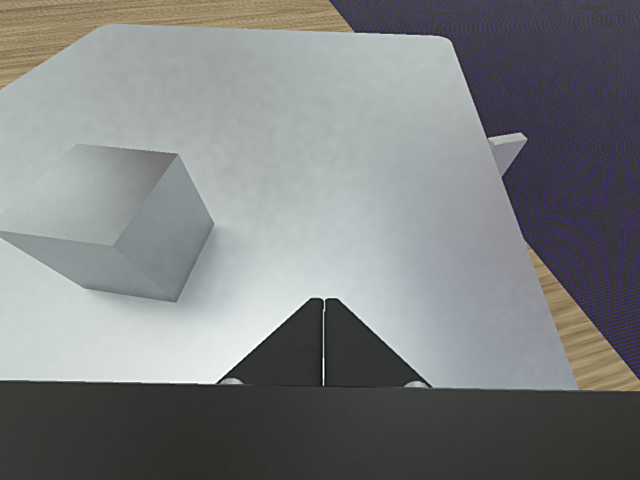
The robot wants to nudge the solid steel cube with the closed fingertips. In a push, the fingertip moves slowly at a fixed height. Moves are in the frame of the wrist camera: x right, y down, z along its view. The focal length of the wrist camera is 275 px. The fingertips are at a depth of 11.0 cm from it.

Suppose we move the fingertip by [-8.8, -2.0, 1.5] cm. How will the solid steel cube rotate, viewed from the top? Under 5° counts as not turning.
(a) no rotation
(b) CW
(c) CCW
b

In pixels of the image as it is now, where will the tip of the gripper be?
[129, 251]

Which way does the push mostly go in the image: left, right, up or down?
left

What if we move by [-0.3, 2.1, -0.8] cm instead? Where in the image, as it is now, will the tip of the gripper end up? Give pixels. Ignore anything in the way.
[316, 364]

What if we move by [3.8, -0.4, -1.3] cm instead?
[432, 301]

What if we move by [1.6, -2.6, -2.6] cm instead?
[378, 238]

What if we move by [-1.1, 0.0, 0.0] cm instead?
[297, 303]

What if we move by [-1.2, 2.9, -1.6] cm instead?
[290, 400]
